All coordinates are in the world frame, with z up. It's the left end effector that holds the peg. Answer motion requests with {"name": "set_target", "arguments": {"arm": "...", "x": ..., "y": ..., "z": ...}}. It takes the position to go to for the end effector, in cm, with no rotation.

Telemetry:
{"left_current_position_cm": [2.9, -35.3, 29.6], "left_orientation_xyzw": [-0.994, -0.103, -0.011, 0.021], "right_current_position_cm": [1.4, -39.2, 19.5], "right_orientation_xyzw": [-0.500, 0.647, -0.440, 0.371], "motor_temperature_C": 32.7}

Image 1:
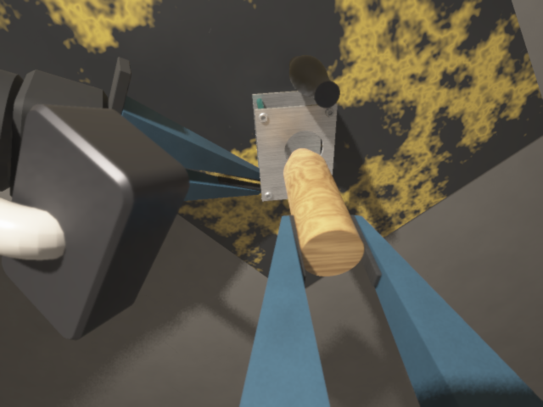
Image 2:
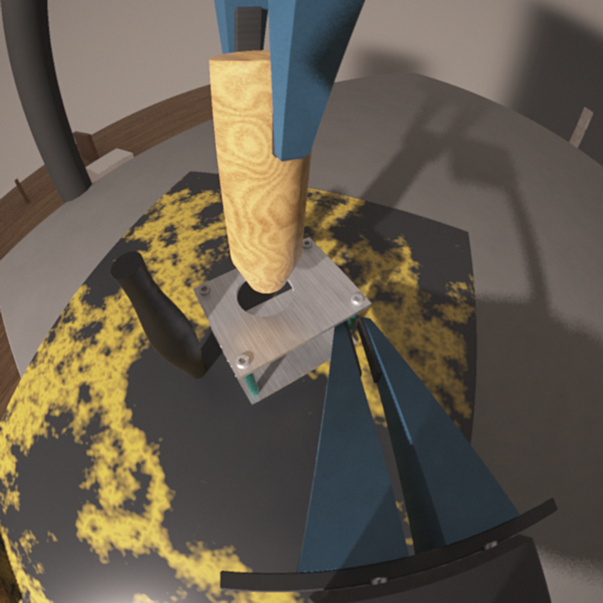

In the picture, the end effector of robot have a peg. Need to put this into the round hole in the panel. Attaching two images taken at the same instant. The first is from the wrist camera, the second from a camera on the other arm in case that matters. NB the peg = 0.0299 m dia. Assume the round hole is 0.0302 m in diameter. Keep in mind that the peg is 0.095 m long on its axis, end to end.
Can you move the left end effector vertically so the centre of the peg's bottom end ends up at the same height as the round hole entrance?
{"name": "set_target", "arguments": {"arm": "left", "x": 2.9, "y": -35.3, "z": 28.0}}
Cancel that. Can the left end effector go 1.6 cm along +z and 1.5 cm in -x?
{"name": "set_target", "arguments": {"arm": "left", "x": 1.4, "y": -35.3, "z": 31.2}}
